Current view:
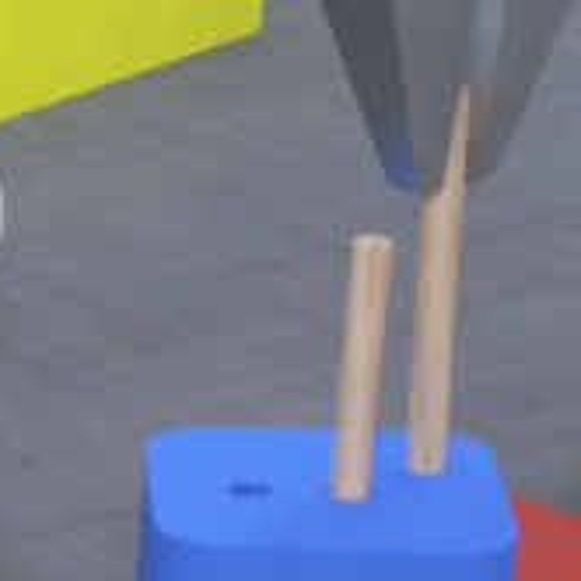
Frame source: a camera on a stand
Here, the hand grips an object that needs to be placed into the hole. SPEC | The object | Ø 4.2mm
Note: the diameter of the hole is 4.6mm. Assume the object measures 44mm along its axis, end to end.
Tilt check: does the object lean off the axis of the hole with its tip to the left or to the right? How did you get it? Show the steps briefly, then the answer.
Tip at [425, 466]
30 mm back along its center line: [441, 214]
If it were straight, that would be at [452, 210]
The difference has a component of 10.9 px to the left
At about 9.48 px/mm, that's 10.9 / 9.48 = 1.1 mm
Its upper end leans asin(1.1 / 30) = 2° that way, so its tip points to the right
=> right
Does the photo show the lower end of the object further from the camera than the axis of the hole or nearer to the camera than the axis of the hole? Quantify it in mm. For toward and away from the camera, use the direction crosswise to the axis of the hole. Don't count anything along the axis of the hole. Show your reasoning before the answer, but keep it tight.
Tip at [425, 466], hole at [250, 488]
Gap along the axis ≈ 0.3 mm
Pushed straight in, it lands at [425, 468]
Its miss has a component of 32.4 px further from the camera
Scale that way ≈ 3.47 px/mm
Offset = 32.4 / 3.47 = 9.3 mm
=> 9.3 mm further
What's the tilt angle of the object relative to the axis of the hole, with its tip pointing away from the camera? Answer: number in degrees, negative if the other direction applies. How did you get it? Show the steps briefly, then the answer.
Tip at [425, 466]
30 mm back along its center line: [441, 214]
If it were straight, that would be at [452, 210]
The difference has a component of 3.9 px nearer to the camera
At about 3.03 px/mm, that's 3.9 / 3.03 = 1.3 mm
Its upper end leans asin(1.3 / 30) = 2° that way, so its tip points further from the camera
=> 2
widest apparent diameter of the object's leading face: 39 px
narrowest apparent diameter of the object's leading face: 16 px
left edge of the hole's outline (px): [229, 486]
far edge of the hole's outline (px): [251, 480]
